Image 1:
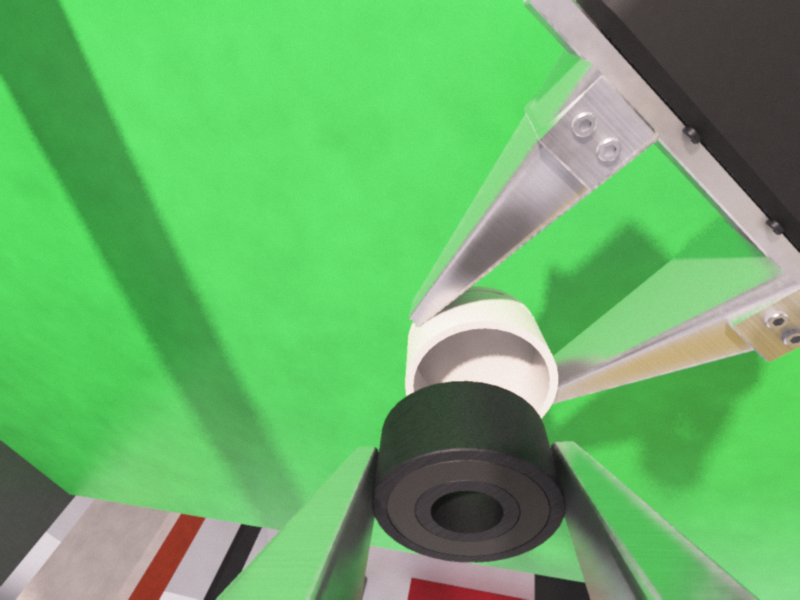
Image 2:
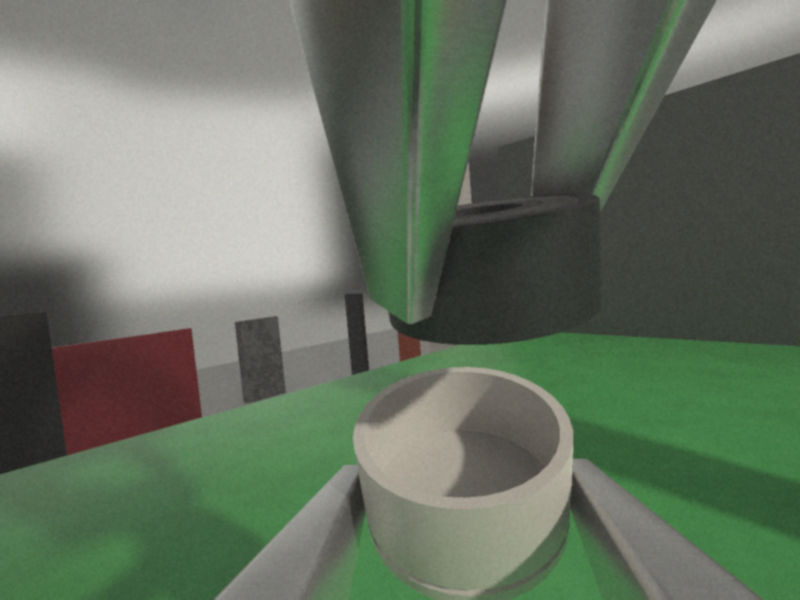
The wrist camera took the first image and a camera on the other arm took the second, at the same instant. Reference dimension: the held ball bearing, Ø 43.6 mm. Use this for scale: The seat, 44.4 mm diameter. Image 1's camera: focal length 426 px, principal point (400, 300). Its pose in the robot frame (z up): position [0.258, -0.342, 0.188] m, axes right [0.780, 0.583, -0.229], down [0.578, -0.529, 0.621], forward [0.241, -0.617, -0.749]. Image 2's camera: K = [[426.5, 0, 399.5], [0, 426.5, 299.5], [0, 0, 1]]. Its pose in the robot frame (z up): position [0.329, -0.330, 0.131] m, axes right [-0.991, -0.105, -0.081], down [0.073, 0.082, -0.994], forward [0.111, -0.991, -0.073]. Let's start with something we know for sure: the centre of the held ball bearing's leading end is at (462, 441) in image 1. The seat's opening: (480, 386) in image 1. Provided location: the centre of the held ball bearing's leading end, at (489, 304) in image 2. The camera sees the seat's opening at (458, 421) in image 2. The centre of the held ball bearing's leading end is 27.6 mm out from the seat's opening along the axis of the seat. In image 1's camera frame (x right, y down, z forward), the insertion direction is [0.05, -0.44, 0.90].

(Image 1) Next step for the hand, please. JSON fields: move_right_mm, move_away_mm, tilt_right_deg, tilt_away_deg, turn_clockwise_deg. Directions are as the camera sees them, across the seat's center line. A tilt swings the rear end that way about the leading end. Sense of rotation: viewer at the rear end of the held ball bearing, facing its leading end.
{"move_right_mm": 7.8, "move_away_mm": 4.4, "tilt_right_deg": 2, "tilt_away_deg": -5, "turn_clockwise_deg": 0}
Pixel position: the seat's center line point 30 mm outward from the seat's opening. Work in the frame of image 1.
(494, 457)
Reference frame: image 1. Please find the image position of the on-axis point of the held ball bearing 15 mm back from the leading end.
(465, 492)
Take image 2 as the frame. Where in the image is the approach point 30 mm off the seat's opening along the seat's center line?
(450, 302)
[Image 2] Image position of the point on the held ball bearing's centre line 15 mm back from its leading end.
(483, 235)
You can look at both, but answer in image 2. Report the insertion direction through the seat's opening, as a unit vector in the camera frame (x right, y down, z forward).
[0.11, 0.93, 0.36]
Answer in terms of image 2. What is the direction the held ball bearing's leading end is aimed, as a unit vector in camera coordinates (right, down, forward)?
[0.15, 0.95, 0.27]
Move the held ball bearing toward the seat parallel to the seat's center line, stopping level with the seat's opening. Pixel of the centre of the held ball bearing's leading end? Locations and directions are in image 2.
(493, 412)
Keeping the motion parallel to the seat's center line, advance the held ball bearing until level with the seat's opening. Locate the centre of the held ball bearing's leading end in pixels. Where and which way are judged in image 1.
(455, 379)
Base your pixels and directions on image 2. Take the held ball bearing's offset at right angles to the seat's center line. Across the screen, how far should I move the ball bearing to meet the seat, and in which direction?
8.2 mm to the left
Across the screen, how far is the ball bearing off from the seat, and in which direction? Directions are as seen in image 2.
8.2 mm to the right
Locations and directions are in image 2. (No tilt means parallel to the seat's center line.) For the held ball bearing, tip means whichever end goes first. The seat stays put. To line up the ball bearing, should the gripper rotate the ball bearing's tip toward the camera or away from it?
Rotate the tip 5° away from the camera.
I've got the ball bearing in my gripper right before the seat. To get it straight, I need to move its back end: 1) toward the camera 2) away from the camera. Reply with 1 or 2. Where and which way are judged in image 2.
1
